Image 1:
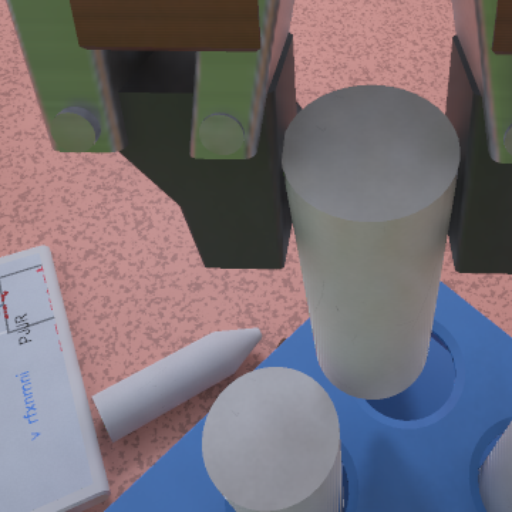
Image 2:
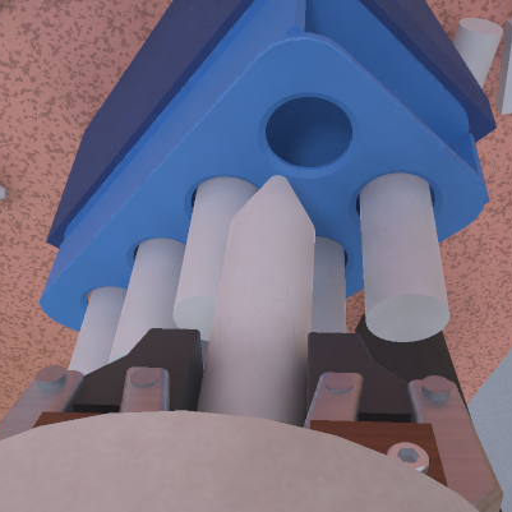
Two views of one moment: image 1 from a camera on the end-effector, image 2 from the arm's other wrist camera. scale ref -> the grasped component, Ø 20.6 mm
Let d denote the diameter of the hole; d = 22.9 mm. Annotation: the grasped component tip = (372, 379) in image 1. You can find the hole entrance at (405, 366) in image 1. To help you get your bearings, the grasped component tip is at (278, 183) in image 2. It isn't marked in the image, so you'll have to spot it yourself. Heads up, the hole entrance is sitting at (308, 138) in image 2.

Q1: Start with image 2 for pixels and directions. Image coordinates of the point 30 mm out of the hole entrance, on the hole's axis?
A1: (306, 220)
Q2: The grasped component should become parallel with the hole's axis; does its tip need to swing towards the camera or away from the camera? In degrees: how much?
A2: Towards, 1°
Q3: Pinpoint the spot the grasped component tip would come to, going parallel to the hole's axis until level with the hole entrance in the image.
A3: (280, 158)
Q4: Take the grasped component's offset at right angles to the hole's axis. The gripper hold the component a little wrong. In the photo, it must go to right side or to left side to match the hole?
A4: Right side
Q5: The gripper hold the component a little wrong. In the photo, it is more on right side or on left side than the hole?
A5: Left side
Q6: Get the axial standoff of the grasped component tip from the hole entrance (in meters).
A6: 0.0099 m
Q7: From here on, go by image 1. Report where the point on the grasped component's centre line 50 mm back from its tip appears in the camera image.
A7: (370, 253)
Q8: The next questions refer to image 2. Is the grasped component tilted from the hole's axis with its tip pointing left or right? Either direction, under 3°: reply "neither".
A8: neither
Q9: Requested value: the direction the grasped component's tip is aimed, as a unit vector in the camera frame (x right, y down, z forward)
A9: [0.07, -0.79, 0.61]
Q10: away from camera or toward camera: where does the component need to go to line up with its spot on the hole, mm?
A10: toward camera, 6.9 mm
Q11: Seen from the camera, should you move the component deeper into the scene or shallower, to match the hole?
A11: Shallower
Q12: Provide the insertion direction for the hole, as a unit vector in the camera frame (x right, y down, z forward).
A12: [0.04, -0.80, 0.60]
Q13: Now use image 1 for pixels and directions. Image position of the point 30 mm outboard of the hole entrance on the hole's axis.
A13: (415, 308)
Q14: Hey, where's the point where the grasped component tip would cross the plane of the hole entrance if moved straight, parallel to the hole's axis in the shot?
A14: (371, 395)
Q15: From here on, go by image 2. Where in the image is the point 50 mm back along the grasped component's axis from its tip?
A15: (260, 341)
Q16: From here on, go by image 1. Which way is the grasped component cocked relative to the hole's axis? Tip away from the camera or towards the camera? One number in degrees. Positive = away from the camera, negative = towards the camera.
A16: -1
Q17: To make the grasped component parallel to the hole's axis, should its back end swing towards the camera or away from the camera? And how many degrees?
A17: Towards, 1°
